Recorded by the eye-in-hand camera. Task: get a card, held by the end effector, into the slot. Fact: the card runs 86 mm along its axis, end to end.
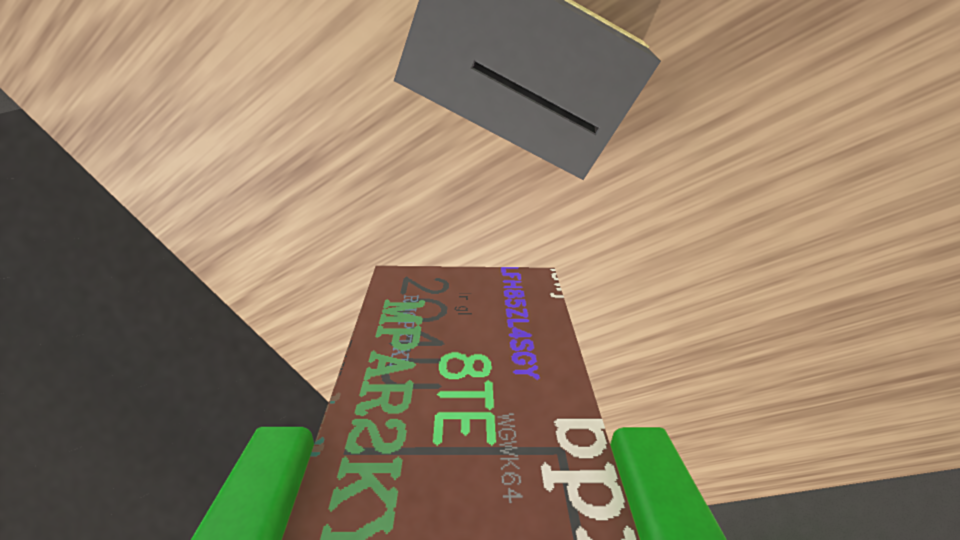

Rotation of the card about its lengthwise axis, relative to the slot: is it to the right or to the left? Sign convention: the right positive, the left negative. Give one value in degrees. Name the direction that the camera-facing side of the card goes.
-23

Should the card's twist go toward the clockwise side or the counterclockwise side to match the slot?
clockwise

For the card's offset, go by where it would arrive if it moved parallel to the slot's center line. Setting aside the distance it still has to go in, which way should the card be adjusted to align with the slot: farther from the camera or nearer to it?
Nearer

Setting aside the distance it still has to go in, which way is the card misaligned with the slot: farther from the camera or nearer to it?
Farther

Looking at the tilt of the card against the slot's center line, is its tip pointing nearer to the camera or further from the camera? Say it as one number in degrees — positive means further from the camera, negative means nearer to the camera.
+5

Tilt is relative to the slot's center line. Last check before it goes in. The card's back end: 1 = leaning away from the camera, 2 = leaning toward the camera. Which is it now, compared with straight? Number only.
2

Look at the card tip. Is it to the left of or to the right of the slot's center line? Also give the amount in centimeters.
Left, 0.4 cm

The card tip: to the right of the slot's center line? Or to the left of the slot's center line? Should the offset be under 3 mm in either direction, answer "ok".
Left
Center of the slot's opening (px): (536, 98)
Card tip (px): (465, 267)
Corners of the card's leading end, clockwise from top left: (380, 265), (549, 267), (549, 269), (380, 267)
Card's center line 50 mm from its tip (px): (464, 391)
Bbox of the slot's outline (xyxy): [472, 61, 599, 133]
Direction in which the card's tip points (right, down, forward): [-0.02, -0.53, 0.85]
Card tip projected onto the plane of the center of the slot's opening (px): (499, 174)
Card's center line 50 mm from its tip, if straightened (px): (418, 394)
